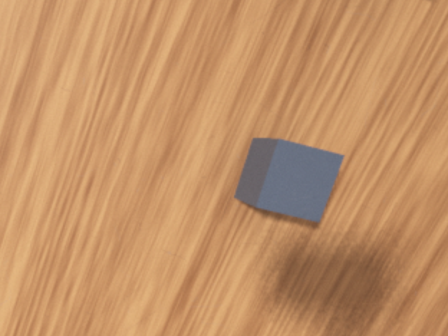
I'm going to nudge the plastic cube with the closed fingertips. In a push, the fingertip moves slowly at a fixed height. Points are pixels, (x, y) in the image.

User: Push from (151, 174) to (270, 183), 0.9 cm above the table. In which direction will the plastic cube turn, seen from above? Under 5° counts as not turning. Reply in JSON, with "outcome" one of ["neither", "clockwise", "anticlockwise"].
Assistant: {"outcome": "anticlockwise"}
